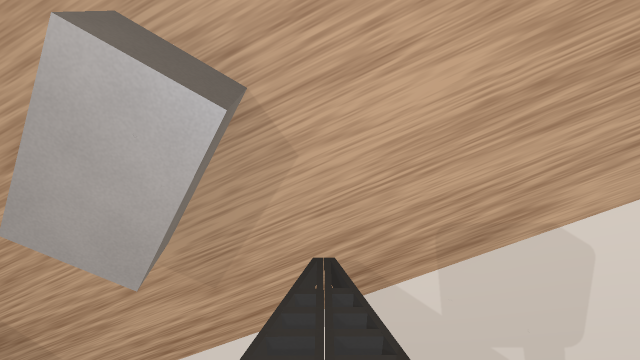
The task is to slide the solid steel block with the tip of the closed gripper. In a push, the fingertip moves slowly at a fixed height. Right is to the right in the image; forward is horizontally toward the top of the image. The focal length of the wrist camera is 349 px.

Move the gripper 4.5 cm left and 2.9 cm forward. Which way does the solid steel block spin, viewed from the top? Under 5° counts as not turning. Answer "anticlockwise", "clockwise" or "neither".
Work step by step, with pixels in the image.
The push goes from [323, 267] to [155, 181].
In the image, it goes mostly left.
The center of mass is at [126, 159]. Projected to the push's height, it's at [121, 163].
The push's line passes through the center of mass.
Pushing left, through the center of mass, slides it with almost no turn.
Answer: neither
